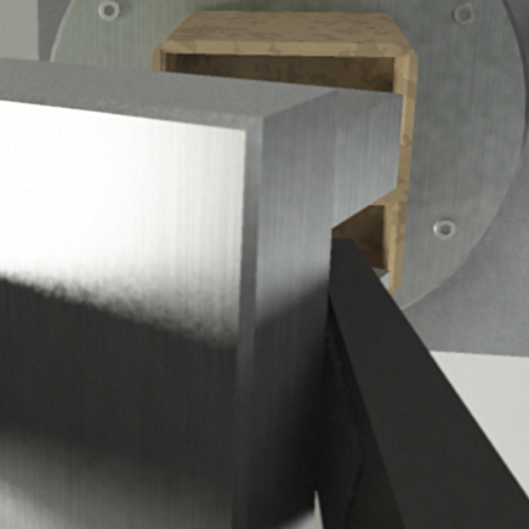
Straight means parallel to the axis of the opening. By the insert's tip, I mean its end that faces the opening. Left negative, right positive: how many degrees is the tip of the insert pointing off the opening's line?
23°
